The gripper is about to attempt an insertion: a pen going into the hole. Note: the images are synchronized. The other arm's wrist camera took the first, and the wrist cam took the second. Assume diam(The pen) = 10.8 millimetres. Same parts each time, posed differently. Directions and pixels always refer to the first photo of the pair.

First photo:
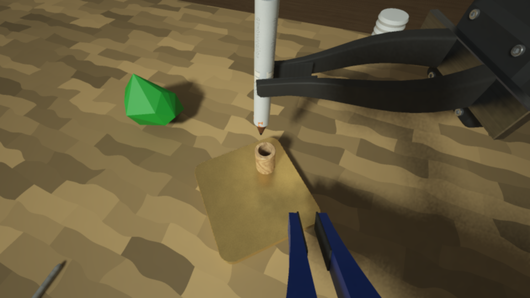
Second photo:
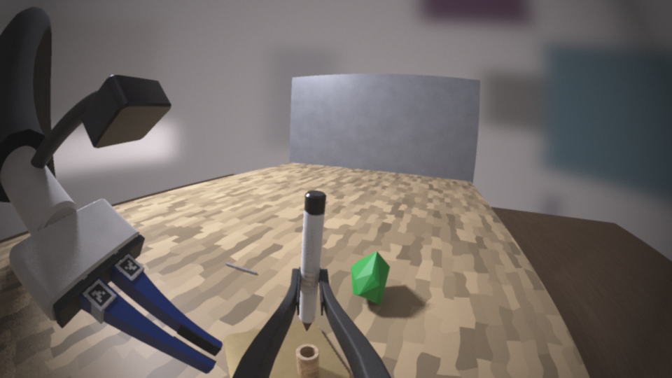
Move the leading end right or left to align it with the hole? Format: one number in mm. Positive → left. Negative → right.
-2.6
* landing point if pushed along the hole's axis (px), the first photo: [261, 150]

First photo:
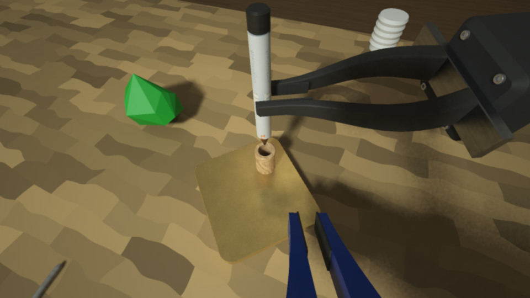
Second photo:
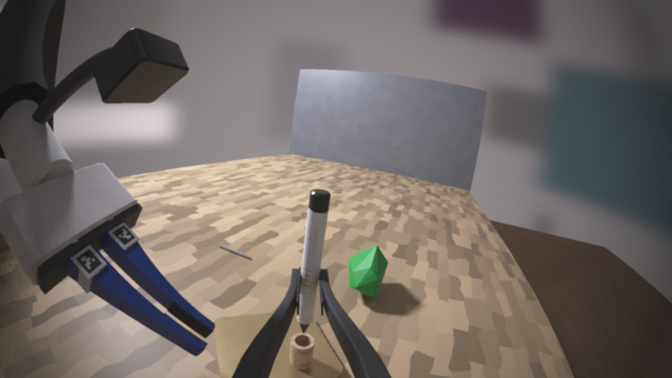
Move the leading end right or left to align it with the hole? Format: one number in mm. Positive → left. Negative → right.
-0.2
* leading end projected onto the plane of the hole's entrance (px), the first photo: [264, 150]

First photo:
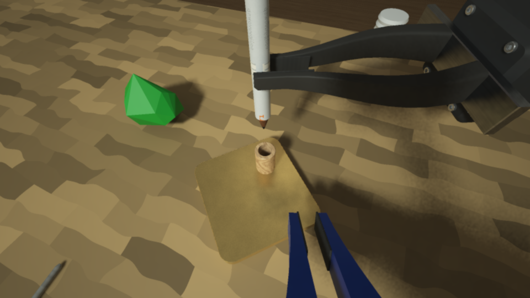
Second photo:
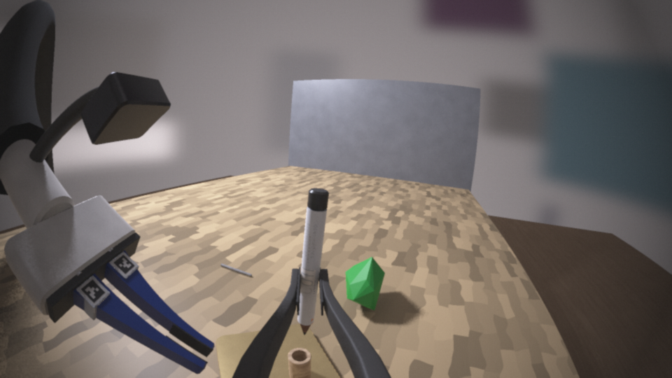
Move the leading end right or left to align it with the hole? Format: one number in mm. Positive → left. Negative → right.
-0.3
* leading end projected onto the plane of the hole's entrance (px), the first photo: [264, 146]
